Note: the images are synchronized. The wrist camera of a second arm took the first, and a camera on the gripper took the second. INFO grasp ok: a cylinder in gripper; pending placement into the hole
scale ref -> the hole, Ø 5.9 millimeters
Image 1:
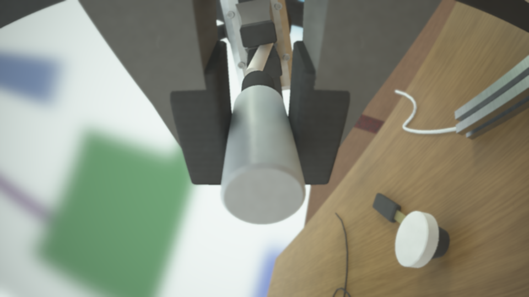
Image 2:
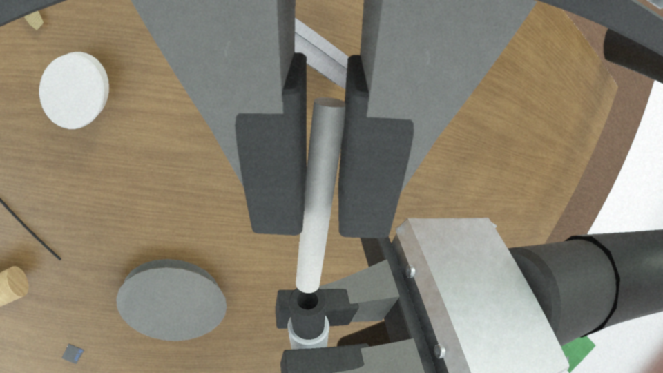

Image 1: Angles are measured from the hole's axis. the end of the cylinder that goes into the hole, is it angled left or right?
left

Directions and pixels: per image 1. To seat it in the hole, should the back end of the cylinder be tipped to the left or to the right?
left

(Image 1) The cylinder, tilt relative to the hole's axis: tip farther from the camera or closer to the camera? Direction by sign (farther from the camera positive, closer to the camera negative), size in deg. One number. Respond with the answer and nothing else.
+7
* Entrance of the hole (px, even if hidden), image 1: (257, 85)
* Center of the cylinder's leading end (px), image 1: (252, 74)
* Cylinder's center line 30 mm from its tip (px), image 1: (264, 49)
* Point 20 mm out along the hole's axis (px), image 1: (257, 68)
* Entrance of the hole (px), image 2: (307, 300)
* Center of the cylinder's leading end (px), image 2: (307, 283)
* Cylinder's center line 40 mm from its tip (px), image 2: (327, 127)
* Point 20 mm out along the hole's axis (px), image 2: (306, 260)
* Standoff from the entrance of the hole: 12.2 mm
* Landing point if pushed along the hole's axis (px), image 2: (308, 305)
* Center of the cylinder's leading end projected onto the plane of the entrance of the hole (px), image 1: (252, 85)

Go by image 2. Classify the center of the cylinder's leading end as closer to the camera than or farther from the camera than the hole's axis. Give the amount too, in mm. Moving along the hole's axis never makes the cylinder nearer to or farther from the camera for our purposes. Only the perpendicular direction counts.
Closer, 1.7 mm

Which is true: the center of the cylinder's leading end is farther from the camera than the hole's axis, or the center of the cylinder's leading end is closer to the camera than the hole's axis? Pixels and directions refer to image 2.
Closer

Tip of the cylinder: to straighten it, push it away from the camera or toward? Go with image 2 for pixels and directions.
Away
